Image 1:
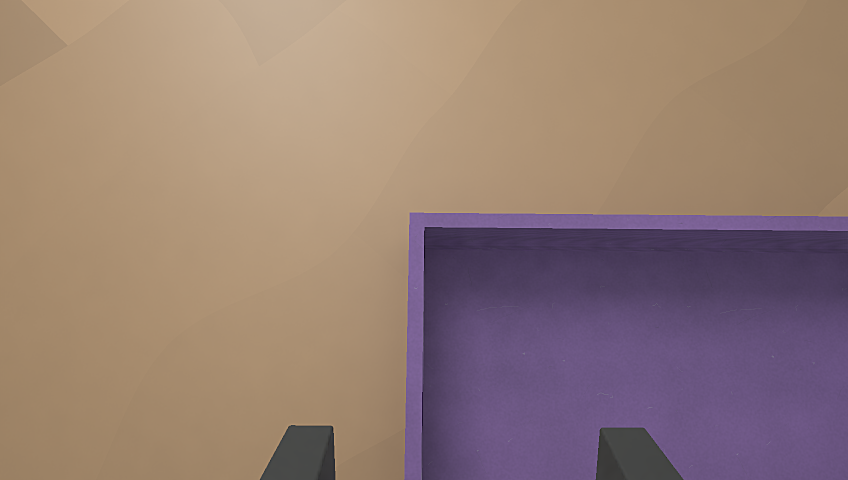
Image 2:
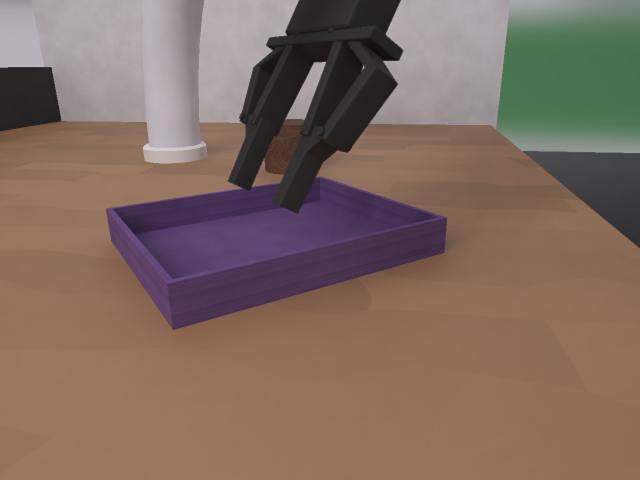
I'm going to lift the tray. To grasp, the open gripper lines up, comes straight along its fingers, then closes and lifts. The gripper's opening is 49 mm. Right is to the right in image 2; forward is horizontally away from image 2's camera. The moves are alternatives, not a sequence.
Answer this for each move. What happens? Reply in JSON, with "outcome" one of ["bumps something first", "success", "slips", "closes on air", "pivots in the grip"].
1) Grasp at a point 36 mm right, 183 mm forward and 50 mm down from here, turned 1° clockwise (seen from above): {"outcome": "bumps something first"}
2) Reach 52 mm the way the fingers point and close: {"outcome": "success"}
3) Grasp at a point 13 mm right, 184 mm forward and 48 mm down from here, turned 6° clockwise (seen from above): {"outcome": "success"}
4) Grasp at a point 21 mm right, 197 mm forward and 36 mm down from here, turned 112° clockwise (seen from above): {"outcome": "slips"}
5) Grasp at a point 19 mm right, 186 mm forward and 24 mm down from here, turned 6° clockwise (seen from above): {"outcome": "closes on air"}
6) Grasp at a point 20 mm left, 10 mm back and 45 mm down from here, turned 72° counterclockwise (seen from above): {"outcome": "bumps something first"}
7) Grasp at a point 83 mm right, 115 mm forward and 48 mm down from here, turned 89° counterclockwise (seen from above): {"outcome": "success"}
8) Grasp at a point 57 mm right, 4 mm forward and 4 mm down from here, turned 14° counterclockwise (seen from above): {"outcome": "closes on air"}
